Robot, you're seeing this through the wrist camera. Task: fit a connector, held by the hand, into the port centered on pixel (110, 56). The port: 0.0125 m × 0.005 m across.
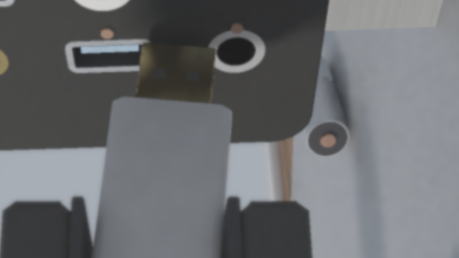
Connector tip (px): [179, 52]
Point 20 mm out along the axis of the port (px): [106, 148]
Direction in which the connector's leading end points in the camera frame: [0.10, -0.93, 0.36]
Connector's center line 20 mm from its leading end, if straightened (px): [181, 146]
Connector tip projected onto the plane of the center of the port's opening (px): [178, 42]
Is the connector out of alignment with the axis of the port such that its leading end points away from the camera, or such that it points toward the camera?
Toward
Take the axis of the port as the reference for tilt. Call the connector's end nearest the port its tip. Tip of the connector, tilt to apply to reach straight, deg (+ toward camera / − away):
-12.1°
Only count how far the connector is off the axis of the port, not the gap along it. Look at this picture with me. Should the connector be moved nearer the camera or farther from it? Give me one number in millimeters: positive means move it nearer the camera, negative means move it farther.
-3.2 mm
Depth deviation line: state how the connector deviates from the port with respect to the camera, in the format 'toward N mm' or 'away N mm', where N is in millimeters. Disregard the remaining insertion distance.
toward 3.2 mm
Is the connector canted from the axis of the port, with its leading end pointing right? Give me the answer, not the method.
Yes
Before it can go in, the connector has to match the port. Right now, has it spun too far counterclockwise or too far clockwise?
clockwise
